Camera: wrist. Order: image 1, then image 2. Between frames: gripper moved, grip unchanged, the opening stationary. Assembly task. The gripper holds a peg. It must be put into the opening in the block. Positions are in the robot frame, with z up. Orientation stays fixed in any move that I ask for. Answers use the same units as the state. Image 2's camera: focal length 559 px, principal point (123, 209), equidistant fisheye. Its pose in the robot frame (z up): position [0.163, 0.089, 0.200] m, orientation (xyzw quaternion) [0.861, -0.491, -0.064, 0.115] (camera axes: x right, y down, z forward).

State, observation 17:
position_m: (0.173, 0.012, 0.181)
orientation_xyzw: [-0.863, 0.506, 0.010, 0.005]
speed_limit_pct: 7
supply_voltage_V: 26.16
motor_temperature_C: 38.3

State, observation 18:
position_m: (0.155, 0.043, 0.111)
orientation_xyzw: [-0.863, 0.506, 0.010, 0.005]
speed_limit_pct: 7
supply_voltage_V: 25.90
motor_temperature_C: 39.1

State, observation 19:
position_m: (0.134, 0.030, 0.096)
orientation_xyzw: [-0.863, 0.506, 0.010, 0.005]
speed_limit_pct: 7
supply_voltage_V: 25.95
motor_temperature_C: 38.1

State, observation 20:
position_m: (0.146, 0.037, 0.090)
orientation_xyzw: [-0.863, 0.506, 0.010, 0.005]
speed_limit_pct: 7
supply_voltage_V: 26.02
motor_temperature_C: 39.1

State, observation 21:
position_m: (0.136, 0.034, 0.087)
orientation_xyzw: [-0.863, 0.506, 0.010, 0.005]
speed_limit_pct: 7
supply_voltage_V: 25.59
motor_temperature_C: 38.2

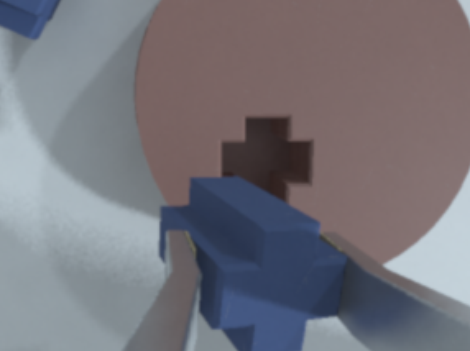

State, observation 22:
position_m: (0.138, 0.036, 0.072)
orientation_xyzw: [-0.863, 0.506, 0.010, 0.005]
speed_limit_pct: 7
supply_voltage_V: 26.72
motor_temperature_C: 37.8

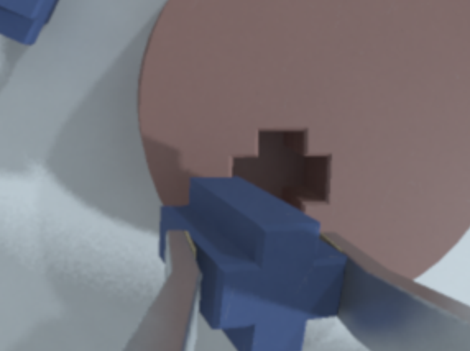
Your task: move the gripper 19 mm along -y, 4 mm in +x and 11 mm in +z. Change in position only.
(0.004, -0.019, 0.011)
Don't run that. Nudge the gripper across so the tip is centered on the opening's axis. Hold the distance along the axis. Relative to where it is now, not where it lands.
(0.023, -0.015, 0.000)
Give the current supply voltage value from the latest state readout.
26.72 V
